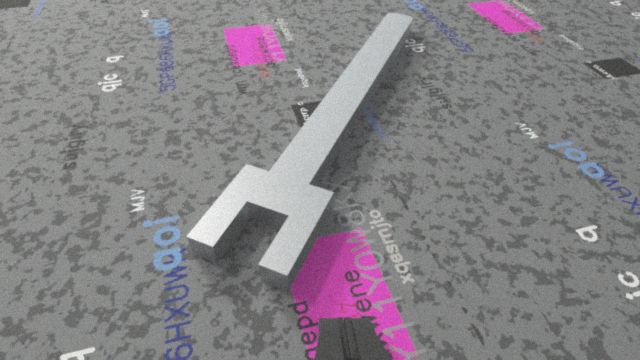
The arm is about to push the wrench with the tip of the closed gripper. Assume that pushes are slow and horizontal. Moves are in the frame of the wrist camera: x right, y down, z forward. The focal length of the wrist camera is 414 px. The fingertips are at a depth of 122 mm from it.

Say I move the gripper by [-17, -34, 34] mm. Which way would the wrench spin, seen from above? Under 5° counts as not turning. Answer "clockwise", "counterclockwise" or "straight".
clockwise

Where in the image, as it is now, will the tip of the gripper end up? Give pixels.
[292, 202]

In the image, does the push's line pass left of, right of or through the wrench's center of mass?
Left of it
